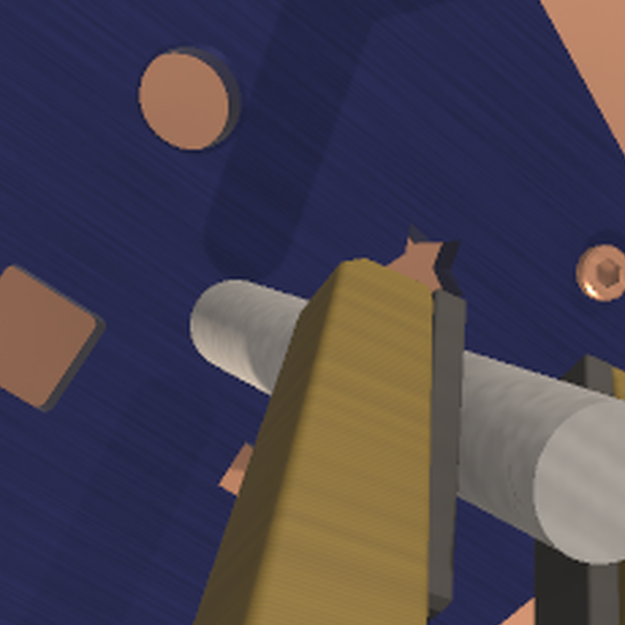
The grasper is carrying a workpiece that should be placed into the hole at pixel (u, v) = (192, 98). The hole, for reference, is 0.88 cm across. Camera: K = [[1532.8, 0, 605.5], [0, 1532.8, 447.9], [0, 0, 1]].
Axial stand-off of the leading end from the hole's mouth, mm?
Can't tell exactly from nearly end-on: about 4 to 19 mm. A look from the side would settle it.
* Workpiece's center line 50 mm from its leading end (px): (452, 416)
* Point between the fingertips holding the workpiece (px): (502, 348)
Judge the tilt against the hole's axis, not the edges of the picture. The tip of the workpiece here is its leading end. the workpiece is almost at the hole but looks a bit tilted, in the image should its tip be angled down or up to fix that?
its tip should be angled down.
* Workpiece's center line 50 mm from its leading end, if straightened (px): (455, 357)
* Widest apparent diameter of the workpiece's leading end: 90 px
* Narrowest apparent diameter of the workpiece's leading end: 89 px
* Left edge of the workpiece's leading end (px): (190, 325)
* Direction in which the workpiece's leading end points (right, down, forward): [-0.46, -0.18, 0.87]
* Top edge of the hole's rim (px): (190, 46)
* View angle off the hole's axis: 14.1°
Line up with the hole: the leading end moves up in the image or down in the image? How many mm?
Up, 20 mm
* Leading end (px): (235, 325)
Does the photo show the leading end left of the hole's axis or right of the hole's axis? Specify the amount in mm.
Right, 2 mm
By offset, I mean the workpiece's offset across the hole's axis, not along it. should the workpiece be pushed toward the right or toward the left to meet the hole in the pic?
toward the left
